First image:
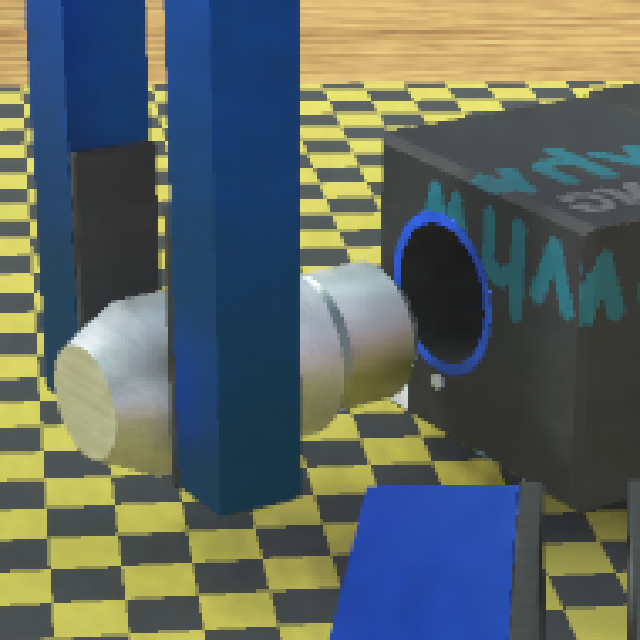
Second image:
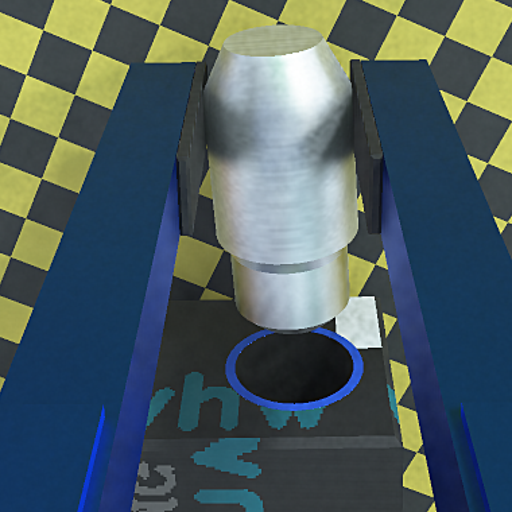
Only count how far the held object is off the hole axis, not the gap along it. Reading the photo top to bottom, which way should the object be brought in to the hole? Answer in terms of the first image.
Toward the top

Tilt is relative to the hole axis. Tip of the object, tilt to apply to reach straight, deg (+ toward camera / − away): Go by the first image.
2°

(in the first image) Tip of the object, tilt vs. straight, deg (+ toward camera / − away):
-2°

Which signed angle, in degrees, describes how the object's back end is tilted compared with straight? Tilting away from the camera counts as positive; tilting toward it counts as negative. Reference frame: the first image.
-2°

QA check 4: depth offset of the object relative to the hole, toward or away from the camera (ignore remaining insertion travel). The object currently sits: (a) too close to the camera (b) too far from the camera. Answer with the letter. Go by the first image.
b
